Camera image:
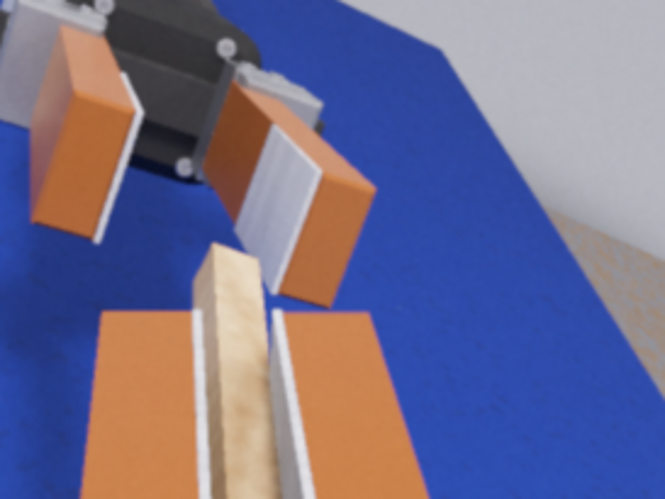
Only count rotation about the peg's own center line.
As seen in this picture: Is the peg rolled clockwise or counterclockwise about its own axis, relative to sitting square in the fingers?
clockwise
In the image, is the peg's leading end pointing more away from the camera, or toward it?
away
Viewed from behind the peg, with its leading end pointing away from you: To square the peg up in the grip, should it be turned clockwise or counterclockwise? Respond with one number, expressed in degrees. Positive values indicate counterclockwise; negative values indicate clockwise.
+23
